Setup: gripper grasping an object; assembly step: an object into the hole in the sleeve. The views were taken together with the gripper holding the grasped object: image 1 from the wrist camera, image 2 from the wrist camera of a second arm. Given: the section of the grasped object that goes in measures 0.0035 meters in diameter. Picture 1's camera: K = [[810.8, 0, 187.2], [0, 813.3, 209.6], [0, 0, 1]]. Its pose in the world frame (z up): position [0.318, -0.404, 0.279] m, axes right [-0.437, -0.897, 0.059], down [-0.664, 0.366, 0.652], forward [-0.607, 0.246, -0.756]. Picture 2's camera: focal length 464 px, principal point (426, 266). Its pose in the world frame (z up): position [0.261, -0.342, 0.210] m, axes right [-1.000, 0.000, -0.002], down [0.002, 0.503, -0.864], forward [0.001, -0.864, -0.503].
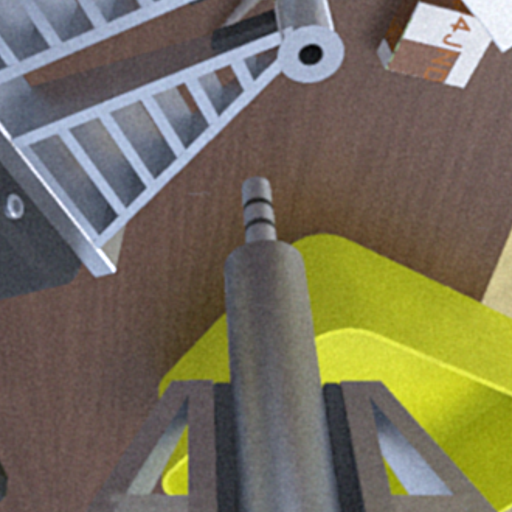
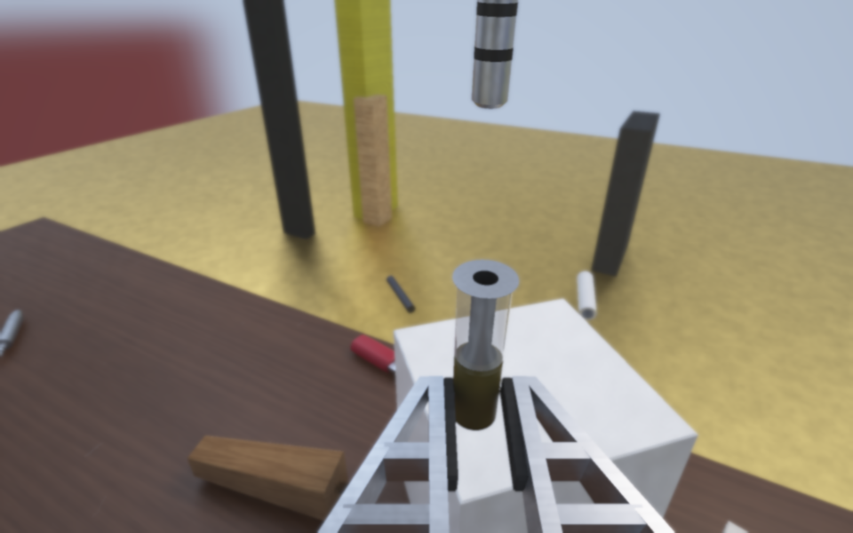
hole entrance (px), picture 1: (310, 54)
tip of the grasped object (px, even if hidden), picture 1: (255, 184)
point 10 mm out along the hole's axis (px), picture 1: (318, 93)
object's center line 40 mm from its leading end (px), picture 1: (285, 484)
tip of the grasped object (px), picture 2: (489, 105)
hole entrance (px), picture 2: (485, 278)
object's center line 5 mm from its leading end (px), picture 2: (493, 48)
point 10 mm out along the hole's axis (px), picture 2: (490, 217)
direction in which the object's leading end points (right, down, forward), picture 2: [-0.01, 0.83, 0.56]
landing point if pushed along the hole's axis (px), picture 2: (473, 320)
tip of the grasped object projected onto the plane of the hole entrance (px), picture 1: (244, 65)
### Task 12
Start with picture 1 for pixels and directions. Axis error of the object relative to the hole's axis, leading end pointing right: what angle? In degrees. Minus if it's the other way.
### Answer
0
